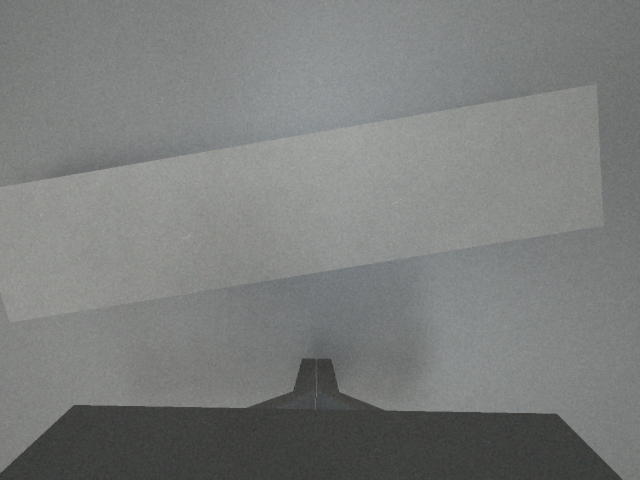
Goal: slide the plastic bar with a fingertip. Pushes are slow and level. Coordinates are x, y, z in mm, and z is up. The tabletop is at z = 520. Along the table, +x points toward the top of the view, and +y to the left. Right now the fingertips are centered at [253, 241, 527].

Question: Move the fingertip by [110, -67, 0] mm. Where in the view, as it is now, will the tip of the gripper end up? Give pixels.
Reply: [505, 92]

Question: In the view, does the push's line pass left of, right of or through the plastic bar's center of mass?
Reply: Right of it

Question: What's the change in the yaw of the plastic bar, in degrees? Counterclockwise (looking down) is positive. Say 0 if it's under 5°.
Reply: 25

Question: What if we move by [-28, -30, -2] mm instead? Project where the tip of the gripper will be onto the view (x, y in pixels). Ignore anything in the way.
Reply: [388, 442]

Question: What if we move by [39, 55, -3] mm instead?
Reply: [176, 287]
